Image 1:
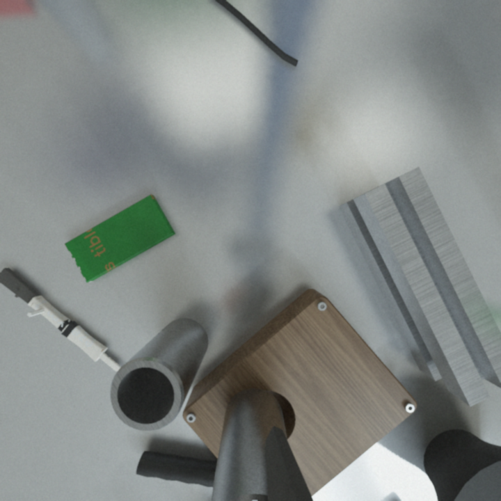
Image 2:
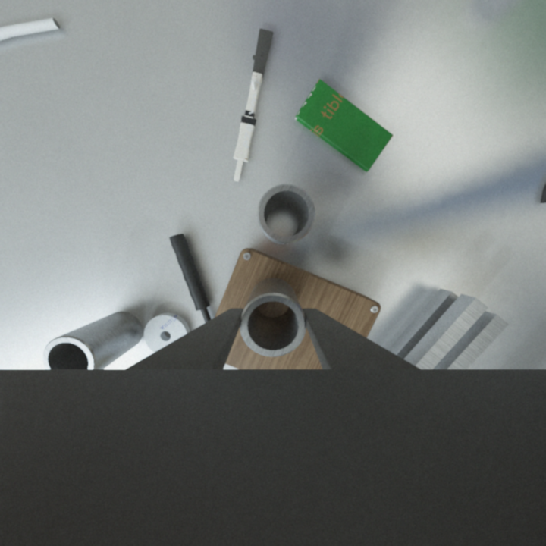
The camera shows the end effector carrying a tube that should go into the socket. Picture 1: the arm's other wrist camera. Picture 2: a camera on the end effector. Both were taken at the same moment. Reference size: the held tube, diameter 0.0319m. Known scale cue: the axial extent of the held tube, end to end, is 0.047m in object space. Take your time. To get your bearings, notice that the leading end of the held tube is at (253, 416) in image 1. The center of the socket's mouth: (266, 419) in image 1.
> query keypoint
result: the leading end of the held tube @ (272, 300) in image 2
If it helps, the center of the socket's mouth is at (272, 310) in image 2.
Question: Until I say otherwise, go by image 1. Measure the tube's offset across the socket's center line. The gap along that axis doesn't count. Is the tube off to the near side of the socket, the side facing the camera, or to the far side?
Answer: near
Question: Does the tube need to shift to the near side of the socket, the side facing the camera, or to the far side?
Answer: far
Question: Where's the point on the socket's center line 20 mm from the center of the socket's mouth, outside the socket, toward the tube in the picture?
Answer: (269, 457)
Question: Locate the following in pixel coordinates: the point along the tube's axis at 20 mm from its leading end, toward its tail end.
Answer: (254, 455)
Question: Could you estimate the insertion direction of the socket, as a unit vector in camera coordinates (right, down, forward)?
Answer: [0.01, -0.01, 1.00]
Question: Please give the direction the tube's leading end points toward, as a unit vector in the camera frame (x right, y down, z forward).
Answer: [0.00, -0.01, 1.00]
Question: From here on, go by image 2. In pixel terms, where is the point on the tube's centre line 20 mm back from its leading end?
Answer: (272, 309)
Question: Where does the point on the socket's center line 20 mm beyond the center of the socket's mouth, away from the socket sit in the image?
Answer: (272, 320)
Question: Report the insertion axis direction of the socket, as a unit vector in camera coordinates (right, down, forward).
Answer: [0.00, -0.13, 0.99]
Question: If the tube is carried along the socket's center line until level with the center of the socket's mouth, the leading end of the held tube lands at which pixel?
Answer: (273, 299)
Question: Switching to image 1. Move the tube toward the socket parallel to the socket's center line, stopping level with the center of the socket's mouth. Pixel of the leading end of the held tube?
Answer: (253, 412)
